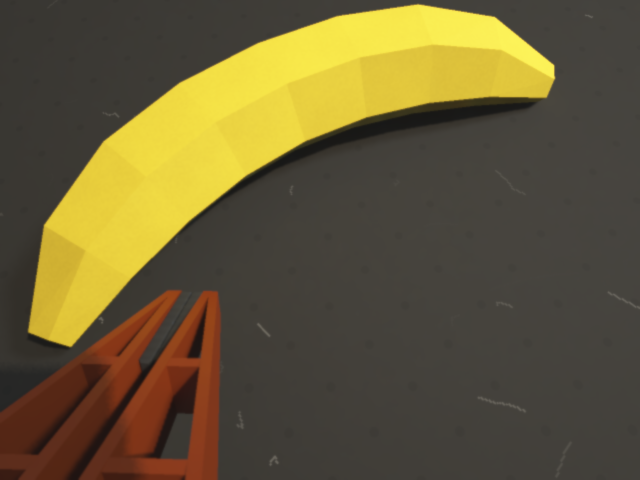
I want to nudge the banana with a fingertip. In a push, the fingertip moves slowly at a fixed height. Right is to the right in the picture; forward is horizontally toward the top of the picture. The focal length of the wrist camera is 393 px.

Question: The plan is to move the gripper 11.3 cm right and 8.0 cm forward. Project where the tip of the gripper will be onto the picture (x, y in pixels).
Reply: (596, 40)

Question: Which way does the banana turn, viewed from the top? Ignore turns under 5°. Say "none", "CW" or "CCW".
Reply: none
